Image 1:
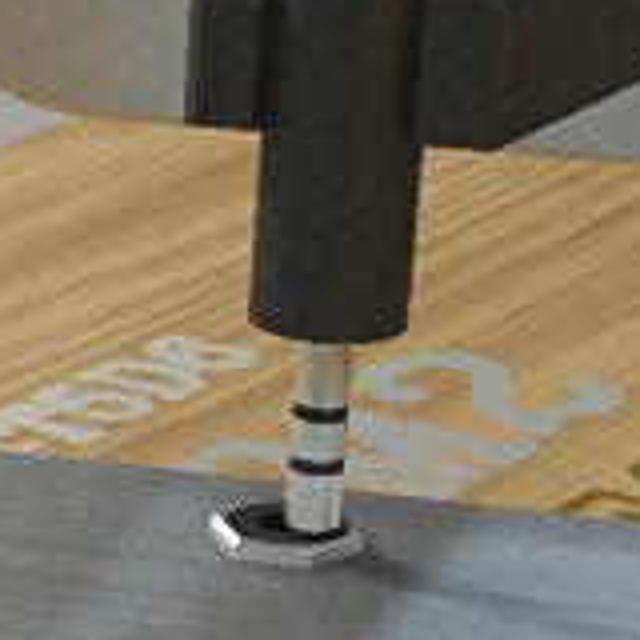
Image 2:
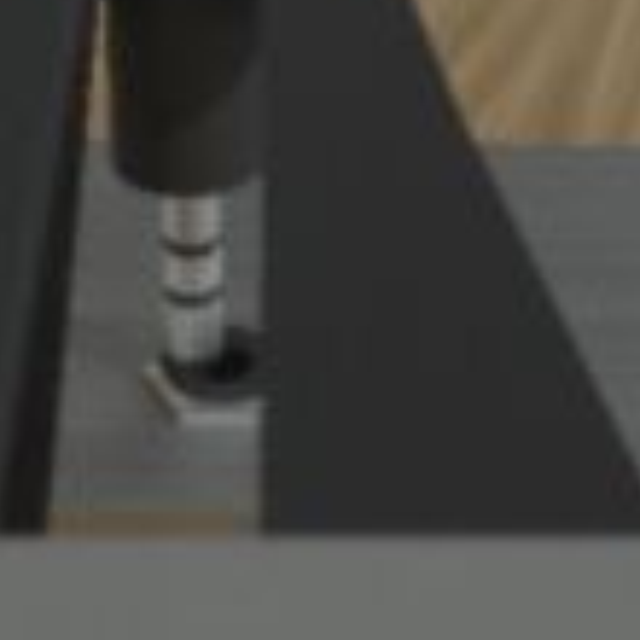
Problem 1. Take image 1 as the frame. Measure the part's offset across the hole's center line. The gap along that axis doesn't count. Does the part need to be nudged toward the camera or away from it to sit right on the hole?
Away from it
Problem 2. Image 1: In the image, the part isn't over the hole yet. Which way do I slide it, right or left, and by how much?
Left, 1.6 mm
